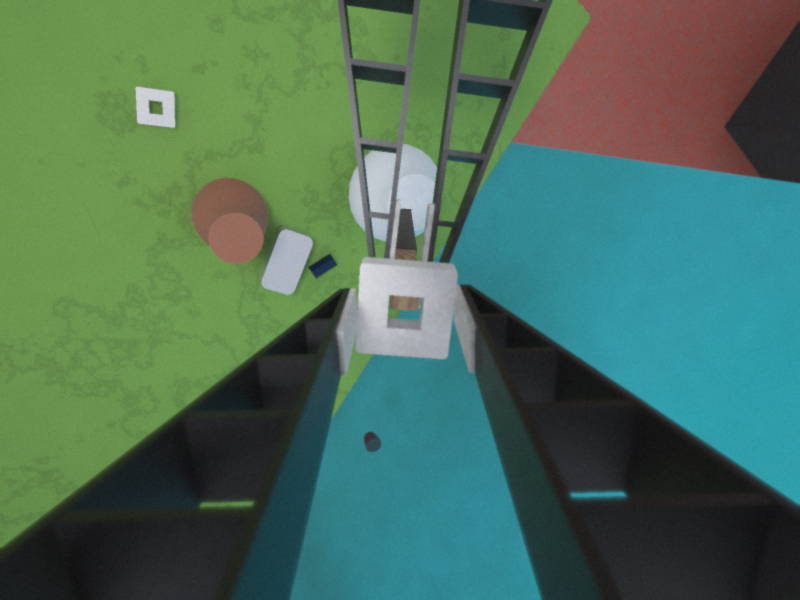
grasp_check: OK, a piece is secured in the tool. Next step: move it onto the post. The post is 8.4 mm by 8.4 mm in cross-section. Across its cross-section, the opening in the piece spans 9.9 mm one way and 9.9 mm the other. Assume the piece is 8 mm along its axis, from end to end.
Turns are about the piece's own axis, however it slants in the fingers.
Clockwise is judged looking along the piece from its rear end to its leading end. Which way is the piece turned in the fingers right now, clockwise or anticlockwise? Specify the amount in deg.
6.5° clockwise
